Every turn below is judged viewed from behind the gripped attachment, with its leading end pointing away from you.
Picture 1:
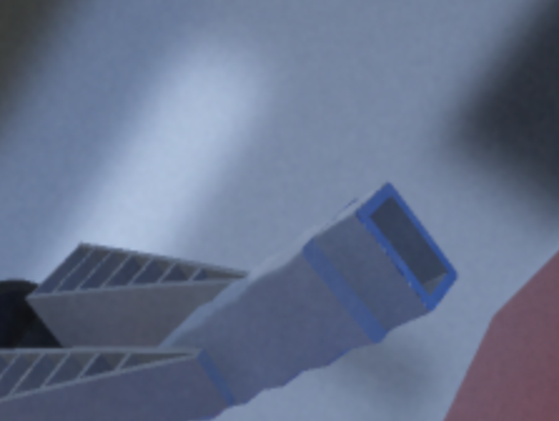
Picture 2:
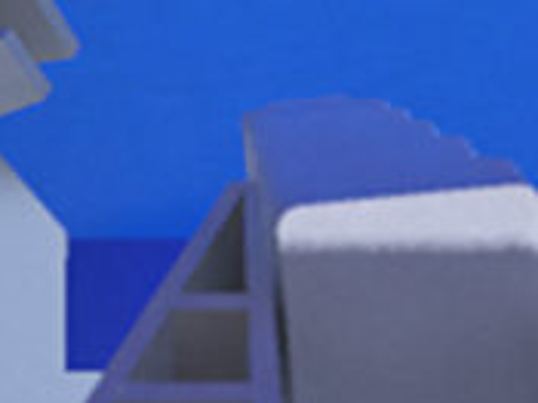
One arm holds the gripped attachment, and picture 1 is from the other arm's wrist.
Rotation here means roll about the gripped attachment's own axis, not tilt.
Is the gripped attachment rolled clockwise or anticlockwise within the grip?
Anticlockwise
